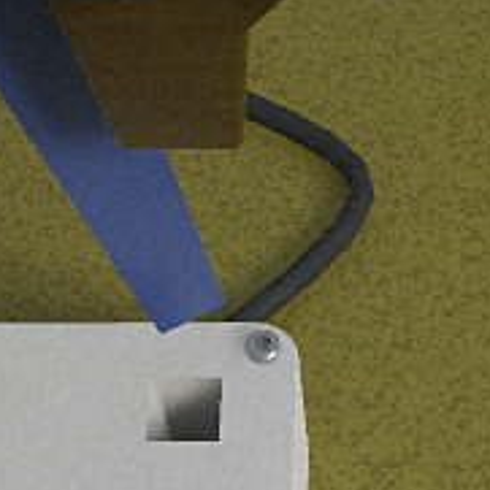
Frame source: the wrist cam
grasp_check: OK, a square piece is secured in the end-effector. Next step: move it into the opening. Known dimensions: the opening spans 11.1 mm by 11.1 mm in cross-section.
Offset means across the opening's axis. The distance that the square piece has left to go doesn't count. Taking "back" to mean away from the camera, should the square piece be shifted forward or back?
forward

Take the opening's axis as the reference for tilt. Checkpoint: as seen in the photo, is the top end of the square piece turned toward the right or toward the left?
left

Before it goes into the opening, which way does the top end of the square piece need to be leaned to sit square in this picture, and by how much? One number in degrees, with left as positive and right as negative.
-5°

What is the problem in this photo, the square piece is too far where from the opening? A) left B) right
B

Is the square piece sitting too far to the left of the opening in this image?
No

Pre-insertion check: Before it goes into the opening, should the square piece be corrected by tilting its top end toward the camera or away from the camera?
Its top end should be tilted 19° away from the camera.

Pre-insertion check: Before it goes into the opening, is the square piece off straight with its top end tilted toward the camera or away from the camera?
Its top end is tilted 19° toward the camera.

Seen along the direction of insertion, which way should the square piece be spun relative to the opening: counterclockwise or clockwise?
It should be spun clockwise.
